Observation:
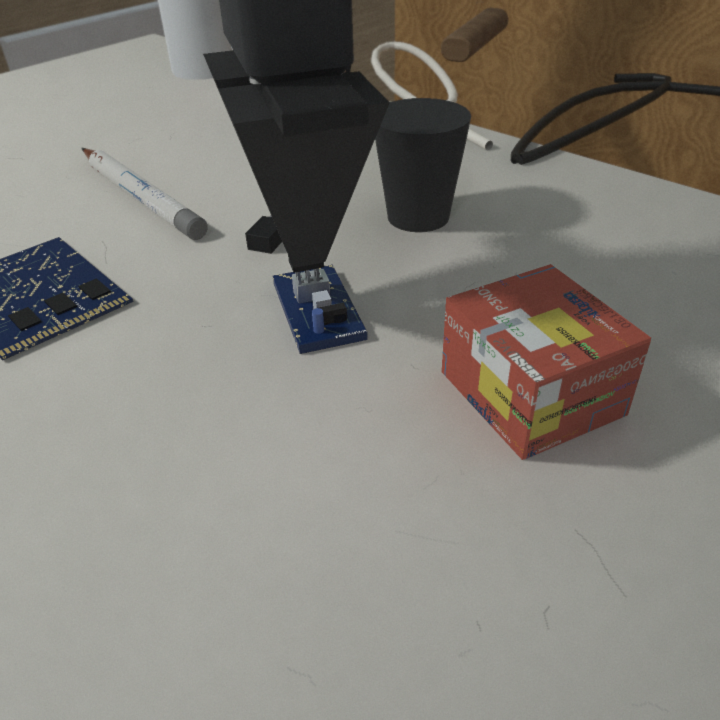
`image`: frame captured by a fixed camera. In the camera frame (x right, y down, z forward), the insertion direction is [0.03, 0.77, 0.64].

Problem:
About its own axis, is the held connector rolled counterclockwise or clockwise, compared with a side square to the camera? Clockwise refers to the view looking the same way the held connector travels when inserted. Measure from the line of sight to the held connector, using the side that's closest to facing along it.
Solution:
Counterclockwise
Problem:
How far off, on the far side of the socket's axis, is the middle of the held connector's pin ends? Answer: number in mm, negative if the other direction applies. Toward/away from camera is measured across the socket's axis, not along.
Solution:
-2
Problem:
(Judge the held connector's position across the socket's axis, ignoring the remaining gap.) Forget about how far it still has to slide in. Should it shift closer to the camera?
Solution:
No
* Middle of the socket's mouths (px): (310,277)
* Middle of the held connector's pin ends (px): (307,279)
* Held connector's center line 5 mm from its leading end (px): (306,268)
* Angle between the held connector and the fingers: 0°
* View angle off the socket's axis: 57°
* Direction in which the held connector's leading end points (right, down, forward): [0.03, 0.77, 0.64]
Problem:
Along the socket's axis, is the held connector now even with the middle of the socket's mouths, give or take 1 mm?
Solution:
Yes
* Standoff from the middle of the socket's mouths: 0 mm
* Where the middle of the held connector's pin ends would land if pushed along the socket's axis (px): (307,280)
